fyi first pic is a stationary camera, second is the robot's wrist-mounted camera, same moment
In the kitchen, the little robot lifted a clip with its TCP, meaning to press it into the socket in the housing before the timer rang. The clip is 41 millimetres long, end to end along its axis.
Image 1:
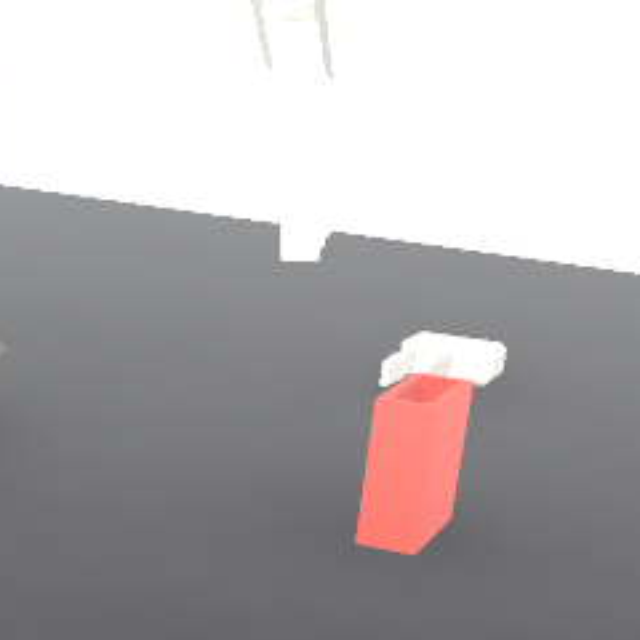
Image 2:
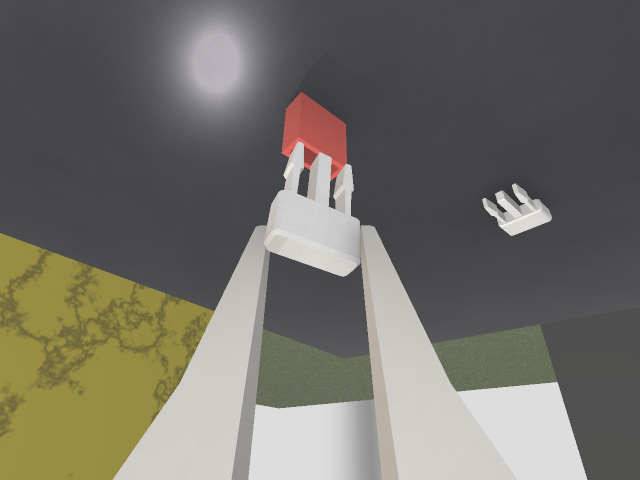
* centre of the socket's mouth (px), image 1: (426, 389)
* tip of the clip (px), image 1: (305, 247)
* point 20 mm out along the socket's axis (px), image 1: (442, 285)
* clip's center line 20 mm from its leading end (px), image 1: (307, 135)
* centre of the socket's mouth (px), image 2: (315, 160)
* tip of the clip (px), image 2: (321, 161)
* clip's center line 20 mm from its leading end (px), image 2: (317, 202)
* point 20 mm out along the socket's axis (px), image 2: (313, 196)
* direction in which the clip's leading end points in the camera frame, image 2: [0.07, -0.78, 0.62]
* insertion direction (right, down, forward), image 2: [0.02, -0.85, 0.52]
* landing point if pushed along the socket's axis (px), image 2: (322, 109)
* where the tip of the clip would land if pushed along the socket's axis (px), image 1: (289, 386)
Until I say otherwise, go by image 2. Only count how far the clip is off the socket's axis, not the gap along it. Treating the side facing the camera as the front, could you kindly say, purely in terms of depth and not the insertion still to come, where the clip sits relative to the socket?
In front of it
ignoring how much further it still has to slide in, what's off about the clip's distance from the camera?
it's too close
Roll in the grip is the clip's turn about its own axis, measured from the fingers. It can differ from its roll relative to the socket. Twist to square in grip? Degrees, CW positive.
-27°
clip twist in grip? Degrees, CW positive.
+27°
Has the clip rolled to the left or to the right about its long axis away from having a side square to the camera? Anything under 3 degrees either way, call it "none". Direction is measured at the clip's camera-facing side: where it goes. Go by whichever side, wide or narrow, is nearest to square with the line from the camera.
right
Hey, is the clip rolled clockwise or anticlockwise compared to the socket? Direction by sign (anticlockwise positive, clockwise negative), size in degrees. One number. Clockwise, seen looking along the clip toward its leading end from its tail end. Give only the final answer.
+13
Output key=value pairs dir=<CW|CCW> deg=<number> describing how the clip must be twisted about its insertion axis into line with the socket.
dir=CW deg=13
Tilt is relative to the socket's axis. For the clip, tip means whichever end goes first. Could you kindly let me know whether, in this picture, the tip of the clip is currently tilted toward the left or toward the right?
The tip is tilted toward the right.
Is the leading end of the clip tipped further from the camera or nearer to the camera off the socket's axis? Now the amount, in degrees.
7 degrees further
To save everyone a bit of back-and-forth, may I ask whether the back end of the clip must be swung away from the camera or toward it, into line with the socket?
Away
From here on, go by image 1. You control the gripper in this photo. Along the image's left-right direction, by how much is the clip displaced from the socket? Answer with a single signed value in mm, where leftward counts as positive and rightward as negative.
+26 mm
